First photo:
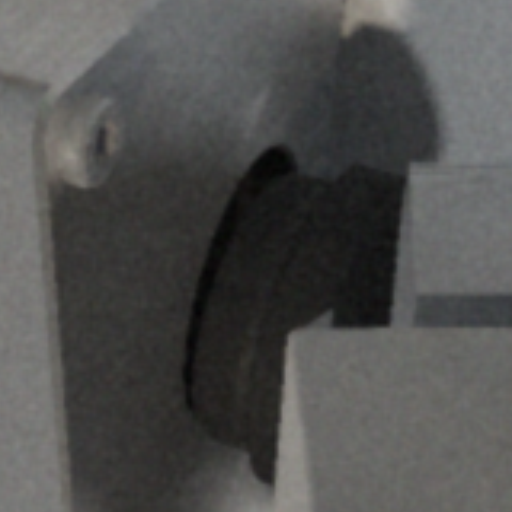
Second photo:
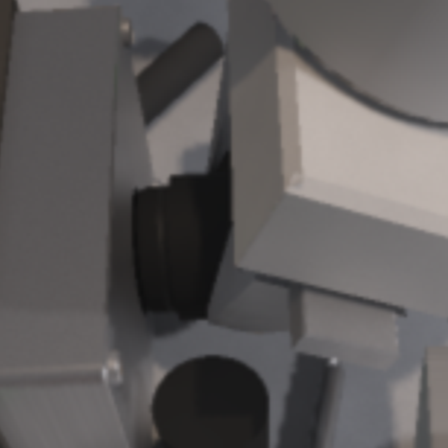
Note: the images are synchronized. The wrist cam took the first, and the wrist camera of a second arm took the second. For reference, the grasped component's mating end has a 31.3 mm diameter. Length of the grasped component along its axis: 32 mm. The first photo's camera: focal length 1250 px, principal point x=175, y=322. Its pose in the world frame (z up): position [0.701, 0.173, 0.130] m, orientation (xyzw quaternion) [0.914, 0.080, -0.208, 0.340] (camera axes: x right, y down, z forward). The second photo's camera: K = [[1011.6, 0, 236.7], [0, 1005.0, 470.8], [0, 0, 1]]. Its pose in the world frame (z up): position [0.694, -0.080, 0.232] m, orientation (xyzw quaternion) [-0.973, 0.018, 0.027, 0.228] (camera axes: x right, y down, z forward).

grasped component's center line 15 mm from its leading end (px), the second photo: x=205, y=247
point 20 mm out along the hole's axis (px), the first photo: x=417, y=335
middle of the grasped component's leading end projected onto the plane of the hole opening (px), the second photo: x=140, y=251
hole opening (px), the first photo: x=245, y=284
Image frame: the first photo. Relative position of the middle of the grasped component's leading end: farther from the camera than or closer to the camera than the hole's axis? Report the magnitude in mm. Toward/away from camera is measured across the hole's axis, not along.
closer, 0.7 mm
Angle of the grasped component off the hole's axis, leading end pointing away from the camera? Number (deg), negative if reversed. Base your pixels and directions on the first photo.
0
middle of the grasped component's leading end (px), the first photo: x=249, y=305
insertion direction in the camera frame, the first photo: [-0.90, -0.29, 0.33]
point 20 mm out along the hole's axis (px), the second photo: x=220, y=248
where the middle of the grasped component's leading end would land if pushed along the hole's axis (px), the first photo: x=238, y=301
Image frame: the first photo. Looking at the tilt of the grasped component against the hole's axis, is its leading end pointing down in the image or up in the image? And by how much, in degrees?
0°
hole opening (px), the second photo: x=141, y=252
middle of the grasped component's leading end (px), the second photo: x=145, y=251
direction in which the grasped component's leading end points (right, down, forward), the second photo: [-1.00, 0.05, 0.05]
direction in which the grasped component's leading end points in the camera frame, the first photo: [-0.90, -0.29, 0.33]
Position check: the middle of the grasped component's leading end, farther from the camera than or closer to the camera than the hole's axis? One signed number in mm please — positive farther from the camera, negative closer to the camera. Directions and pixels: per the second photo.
-2.2
